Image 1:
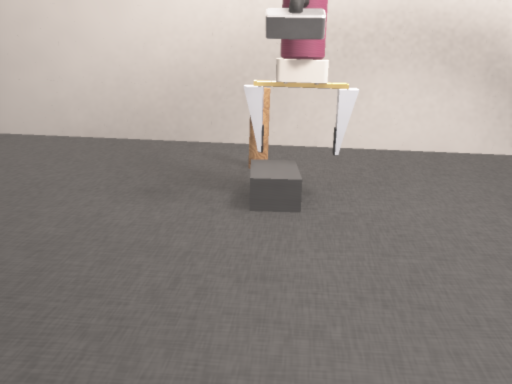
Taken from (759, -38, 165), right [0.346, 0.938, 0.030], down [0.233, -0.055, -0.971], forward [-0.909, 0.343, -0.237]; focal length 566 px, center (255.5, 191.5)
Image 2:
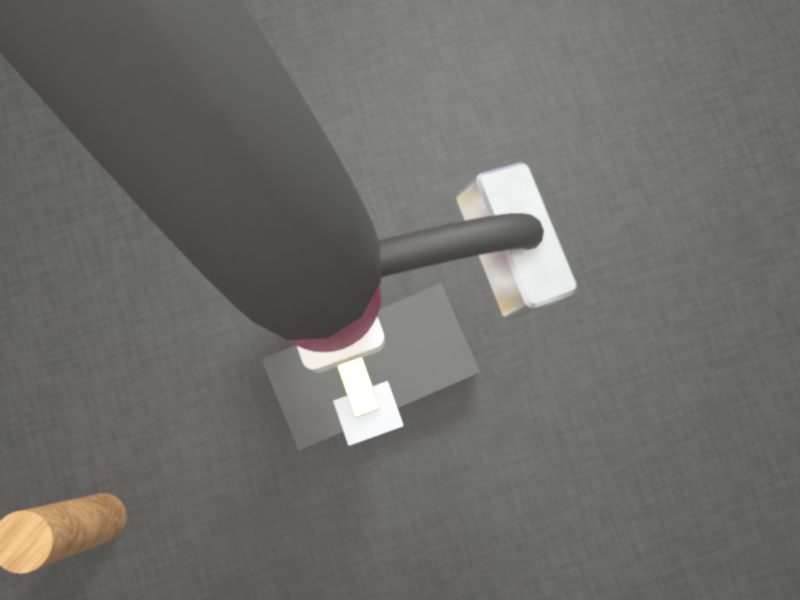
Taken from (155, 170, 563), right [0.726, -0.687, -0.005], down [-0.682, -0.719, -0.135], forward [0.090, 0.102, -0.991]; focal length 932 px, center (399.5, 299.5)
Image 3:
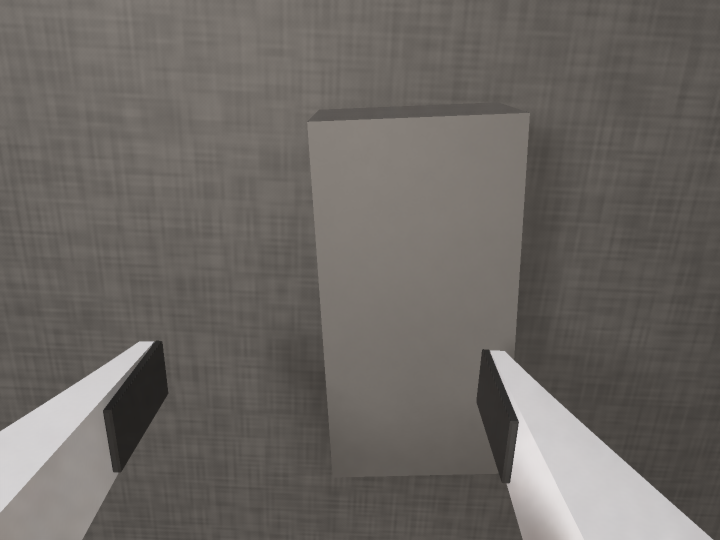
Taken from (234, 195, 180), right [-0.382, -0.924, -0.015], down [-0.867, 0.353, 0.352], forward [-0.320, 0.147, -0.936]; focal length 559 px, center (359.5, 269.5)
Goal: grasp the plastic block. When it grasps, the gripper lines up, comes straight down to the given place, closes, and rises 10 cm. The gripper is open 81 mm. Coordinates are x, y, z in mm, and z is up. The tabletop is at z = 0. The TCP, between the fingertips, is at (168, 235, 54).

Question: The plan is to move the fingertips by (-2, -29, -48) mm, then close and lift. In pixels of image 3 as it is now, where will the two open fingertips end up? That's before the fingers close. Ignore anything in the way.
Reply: (292, 269) and (536, 275)

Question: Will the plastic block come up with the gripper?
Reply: Yes.

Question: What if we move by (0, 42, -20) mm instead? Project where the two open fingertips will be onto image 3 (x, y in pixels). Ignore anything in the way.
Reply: (66, 379) and (332, 386)

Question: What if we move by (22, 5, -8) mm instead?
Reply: (117, 289) and (426, 297)

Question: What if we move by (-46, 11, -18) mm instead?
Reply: (226, 468) and (480, 475)

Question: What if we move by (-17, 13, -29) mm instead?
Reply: (187, 378) and (440, 385)
